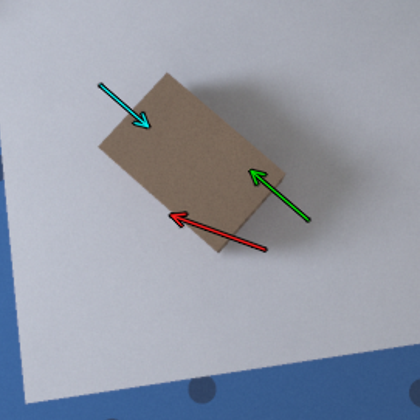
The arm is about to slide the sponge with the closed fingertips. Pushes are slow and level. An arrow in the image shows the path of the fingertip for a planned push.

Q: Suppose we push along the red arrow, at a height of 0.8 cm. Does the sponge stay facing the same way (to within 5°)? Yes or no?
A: No
